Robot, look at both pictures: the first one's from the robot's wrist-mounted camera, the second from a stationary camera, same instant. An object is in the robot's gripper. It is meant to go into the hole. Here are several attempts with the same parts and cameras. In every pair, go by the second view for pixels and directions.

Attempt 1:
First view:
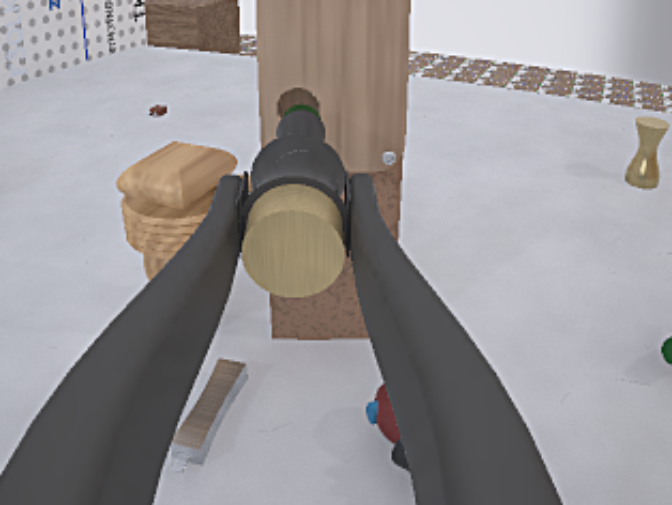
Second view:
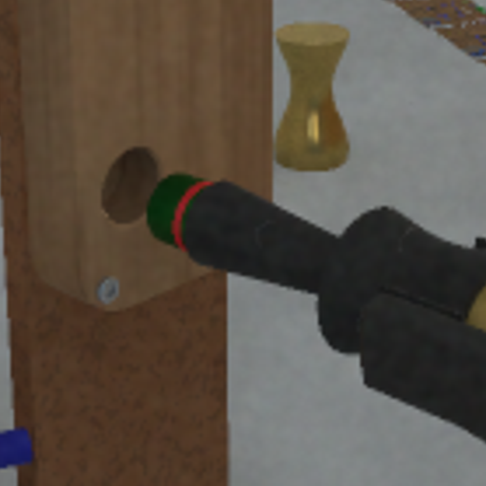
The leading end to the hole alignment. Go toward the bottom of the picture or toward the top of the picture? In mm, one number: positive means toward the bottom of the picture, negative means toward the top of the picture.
-1
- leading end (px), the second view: (171, 206)

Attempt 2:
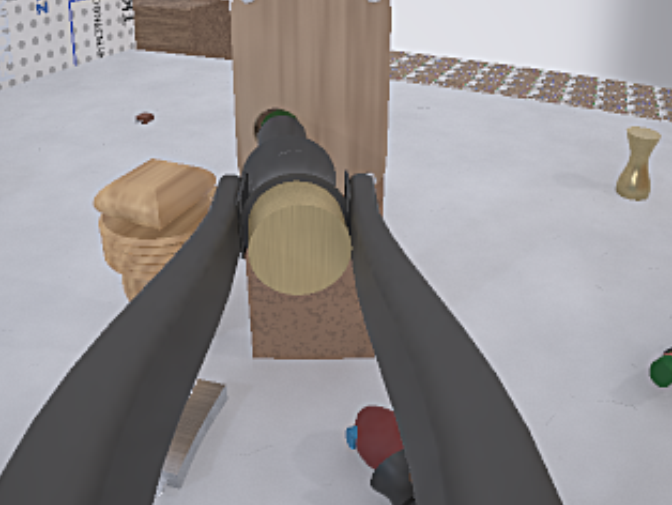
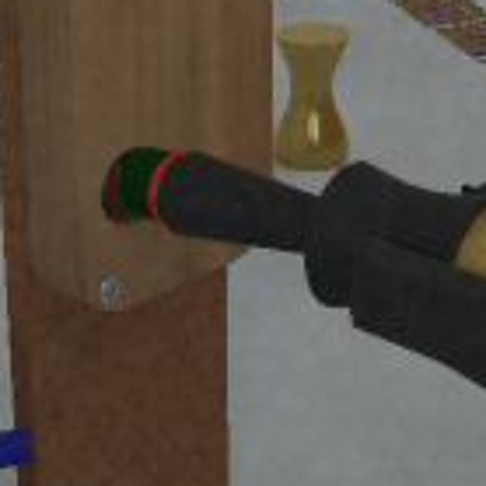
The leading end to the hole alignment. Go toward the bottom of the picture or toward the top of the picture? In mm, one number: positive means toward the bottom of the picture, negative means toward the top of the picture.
2
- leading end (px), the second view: (142, 181)

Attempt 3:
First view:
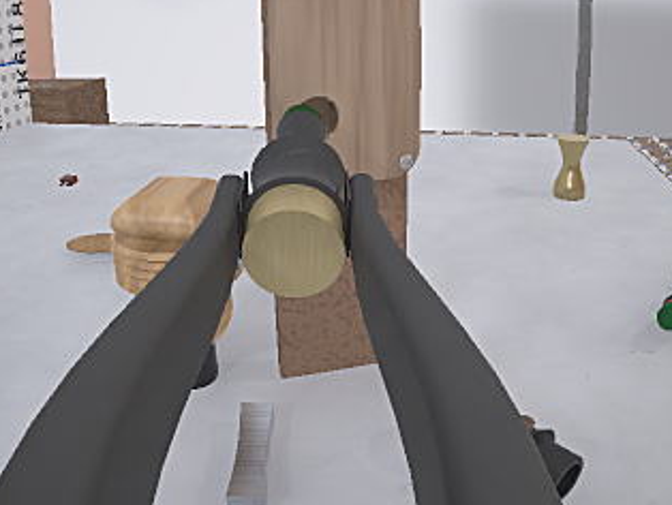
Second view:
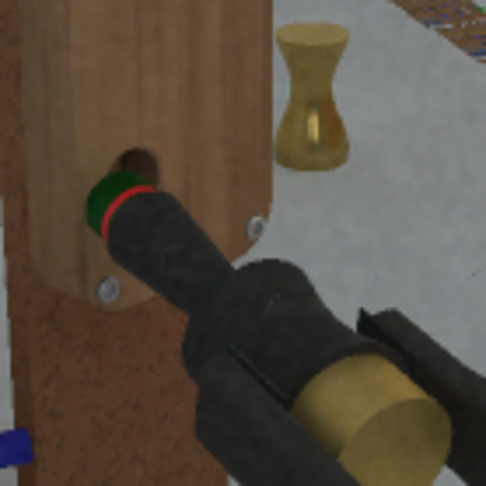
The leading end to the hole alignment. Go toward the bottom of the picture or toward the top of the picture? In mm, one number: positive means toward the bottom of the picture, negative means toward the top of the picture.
-3
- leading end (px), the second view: (115, 202)

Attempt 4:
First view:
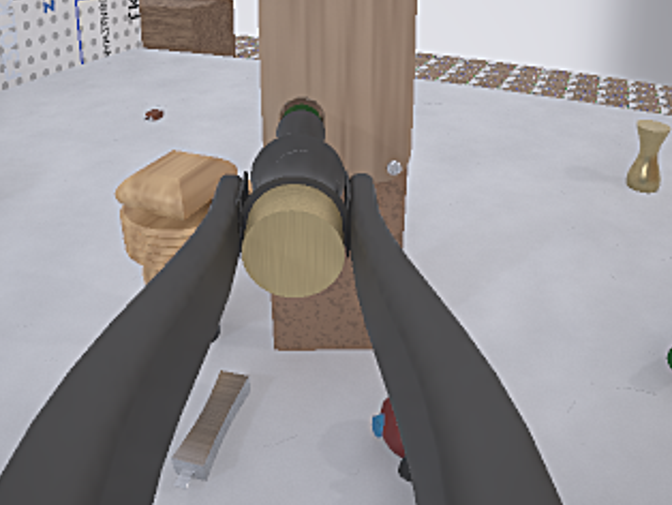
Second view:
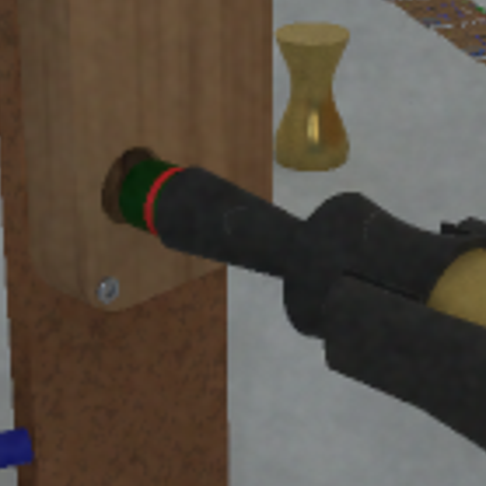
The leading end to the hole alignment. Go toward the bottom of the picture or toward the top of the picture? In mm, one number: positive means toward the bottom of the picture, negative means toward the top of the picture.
0
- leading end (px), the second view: (144, 192)
